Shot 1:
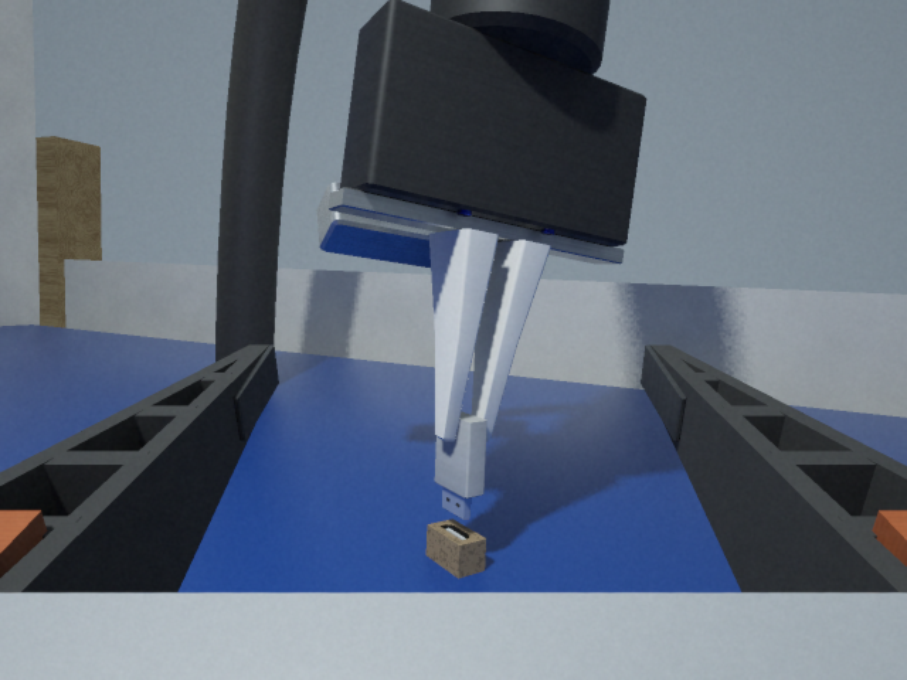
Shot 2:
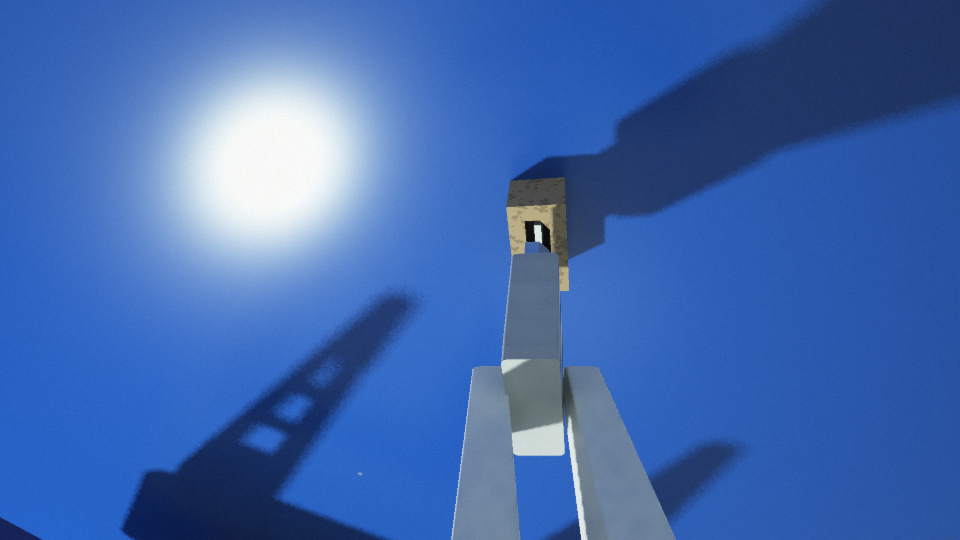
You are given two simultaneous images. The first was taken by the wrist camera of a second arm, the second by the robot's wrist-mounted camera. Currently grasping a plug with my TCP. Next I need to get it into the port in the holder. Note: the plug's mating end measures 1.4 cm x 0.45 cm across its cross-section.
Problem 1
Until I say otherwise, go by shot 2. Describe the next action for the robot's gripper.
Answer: It's lined up and straight, so guide it straight in.
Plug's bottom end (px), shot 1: [457, 512]
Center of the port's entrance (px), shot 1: [456, 531]
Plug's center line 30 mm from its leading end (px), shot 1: [461, 432]
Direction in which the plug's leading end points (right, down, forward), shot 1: [-0.04, 0.99, 0.10]
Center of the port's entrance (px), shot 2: [539, 250]
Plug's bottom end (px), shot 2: [539, 270]
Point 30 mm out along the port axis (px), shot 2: [535, 348]
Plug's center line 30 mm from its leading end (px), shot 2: [535, 380]
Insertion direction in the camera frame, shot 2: [0.09, -0.57, 0.81]
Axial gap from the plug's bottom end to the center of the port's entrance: 7 mm
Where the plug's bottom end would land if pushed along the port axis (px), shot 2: [539, 251]
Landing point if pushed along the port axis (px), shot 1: [456, 531]
